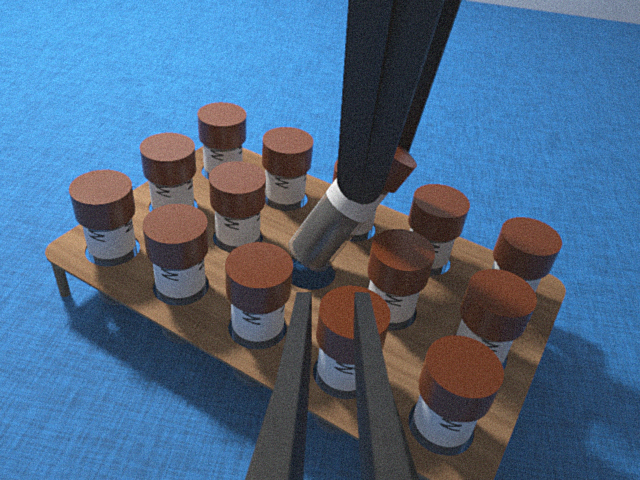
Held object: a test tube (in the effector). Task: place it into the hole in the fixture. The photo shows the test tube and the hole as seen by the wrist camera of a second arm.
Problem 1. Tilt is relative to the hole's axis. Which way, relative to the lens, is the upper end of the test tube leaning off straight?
Away from the lens

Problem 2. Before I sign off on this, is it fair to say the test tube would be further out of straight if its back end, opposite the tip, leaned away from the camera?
Yes

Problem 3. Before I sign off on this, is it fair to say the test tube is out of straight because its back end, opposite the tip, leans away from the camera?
Yes

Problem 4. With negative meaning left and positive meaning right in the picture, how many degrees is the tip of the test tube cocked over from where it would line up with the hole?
-29°

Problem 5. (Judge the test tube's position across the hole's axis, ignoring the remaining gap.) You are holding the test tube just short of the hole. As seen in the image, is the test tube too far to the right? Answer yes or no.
No

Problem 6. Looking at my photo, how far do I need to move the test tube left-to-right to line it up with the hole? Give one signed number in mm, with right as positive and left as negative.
+2.0 mm

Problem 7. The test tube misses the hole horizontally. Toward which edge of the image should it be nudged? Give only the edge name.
right
